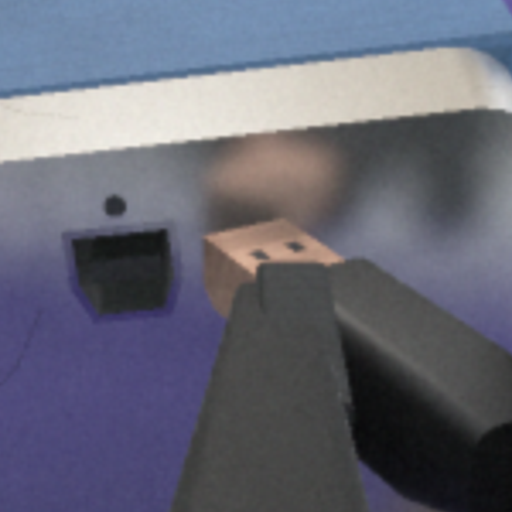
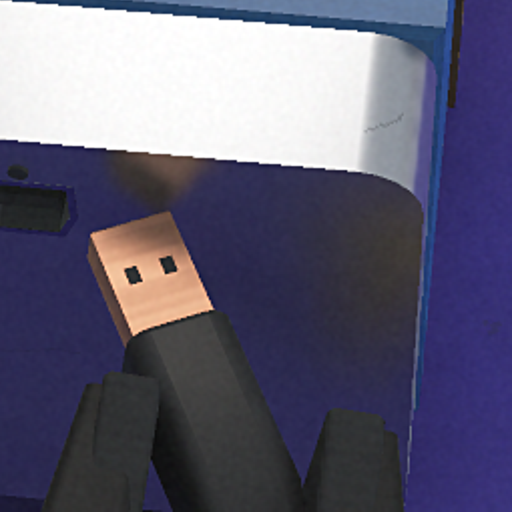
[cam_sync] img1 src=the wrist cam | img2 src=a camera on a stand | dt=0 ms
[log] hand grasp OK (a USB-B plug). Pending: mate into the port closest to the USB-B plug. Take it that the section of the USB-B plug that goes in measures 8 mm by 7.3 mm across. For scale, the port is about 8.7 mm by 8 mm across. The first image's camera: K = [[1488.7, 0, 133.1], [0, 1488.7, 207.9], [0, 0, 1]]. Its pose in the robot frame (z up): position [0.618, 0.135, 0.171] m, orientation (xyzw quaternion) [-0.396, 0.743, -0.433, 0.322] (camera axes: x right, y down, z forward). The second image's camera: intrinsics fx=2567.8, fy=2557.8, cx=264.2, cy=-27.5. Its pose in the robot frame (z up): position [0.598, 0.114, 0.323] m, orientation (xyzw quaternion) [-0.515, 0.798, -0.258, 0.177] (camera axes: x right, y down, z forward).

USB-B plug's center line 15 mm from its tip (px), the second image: (183, 373)
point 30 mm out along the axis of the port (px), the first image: (109, 466)
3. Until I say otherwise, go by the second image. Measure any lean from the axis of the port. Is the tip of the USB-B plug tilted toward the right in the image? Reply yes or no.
no
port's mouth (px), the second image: (24, 207)
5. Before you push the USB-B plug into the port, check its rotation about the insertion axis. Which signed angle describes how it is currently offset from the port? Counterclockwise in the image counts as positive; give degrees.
-8°
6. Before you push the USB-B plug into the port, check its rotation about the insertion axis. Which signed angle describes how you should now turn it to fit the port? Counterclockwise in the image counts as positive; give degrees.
+8°
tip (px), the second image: (126, 240)
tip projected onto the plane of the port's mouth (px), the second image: (131, 210)
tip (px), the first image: (241, 264)
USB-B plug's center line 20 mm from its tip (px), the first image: (376, 365)
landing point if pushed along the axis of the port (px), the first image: (239, 247)
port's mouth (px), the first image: (125, 273)
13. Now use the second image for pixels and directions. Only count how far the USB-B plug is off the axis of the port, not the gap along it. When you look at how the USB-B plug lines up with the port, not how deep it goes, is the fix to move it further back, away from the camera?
Yes
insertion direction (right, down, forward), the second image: [0.12, -0.80, 0.59]
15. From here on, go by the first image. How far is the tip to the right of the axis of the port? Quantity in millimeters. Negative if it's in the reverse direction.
10.3
